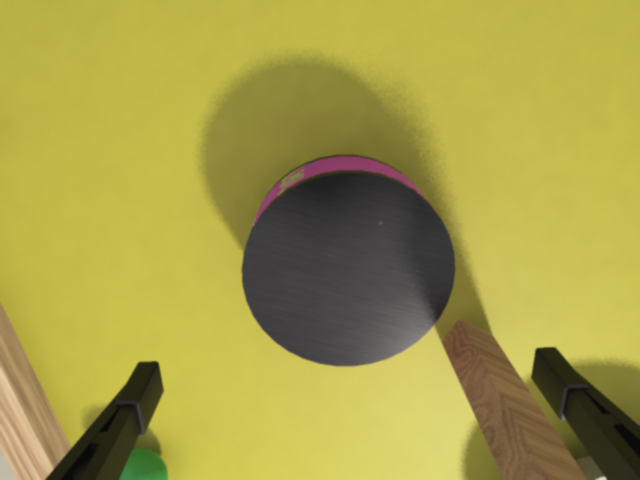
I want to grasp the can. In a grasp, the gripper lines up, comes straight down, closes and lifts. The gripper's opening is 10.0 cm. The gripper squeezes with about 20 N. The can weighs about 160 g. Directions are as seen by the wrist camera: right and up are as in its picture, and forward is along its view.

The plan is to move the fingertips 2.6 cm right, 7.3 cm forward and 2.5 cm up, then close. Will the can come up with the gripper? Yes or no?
No
